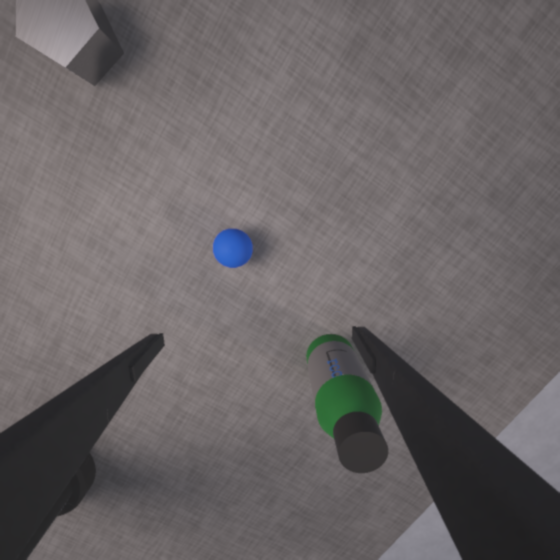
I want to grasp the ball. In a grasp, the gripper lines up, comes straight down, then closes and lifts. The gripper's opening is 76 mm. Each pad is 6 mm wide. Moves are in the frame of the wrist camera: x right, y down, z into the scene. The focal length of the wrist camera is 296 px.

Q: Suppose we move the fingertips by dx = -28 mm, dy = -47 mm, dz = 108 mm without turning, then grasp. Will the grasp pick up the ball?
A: Yes

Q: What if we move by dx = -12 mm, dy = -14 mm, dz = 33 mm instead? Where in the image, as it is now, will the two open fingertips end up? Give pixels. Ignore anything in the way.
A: [165, 299] and [312, 294]

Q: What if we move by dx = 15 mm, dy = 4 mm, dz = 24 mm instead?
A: [213, 336] and [369, 331]

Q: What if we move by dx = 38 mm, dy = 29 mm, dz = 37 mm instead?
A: [262, 379] and [405, 374]

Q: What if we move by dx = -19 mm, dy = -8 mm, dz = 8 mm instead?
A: [127, 317] and [302, 311]

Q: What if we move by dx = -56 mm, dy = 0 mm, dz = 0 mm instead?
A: [25, 338] and [212, 332]

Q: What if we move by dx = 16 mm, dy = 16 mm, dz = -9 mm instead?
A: [198, 386] and [400, 379]

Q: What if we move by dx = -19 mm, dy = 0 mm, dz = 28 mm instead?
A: [149, 327] and [300, 322]

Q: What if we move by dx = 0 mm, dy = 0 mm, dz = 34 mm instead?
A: [189, 326] and [335, 321]
